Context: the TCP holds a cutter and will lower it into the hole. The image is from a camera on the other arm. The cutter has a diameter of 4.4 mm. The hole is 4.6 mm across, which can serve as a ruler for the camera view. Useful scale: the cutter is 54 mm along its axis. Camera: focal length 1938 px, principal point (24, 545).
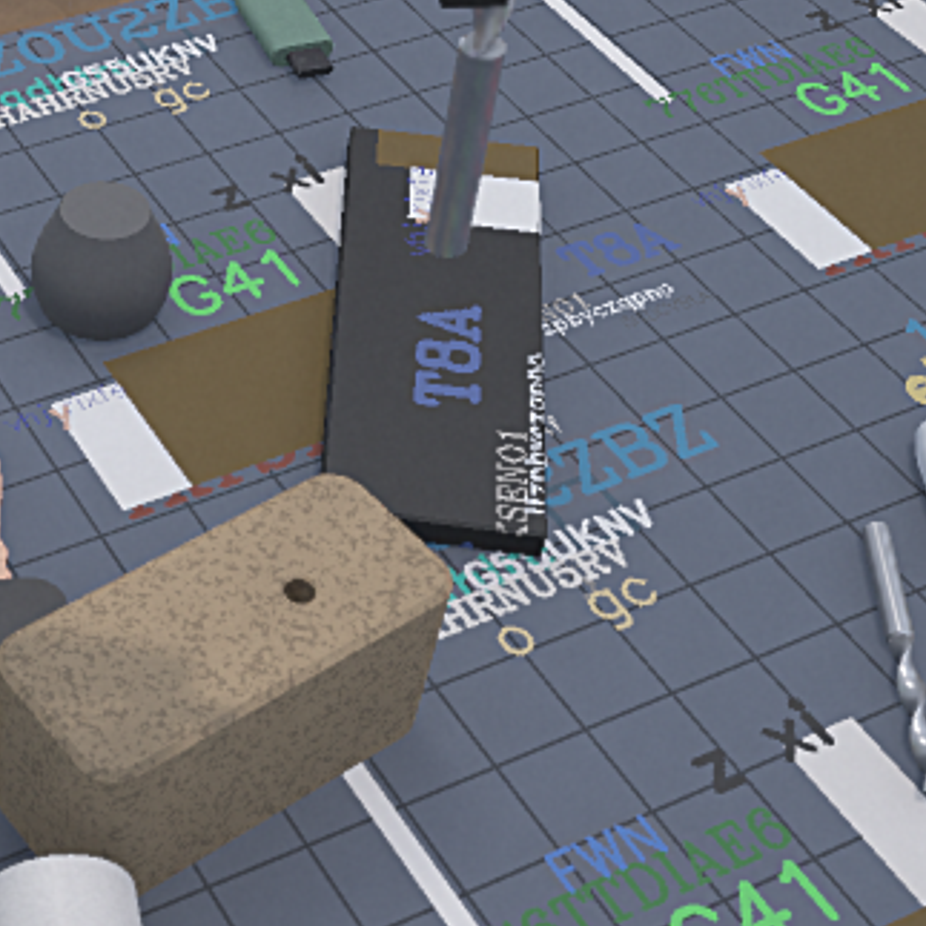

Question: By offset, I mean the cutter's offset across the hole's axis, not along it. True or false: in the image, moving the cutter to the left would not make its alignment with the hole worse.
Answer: True
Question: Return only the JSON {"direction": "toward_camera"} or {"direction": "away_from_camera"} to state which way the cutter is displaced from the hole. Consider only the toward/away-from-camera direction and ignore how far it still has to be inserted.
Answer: {"direction": "toward_camera"}
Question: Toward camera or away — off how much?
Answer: 22 mm toward the camera.
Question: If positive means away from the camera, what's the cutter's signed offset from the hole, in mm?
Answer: -22 mm
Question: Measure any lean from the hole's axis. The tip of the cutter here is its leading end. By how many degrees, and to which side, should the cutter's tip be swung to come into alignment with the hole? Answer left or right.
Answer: 2 degrees, left
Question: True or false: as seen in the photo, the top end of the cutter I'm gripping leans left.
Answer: True
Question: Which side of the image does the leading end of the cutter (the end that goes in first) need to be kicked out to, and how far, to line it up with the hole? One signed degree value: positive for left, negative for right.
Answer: 2°
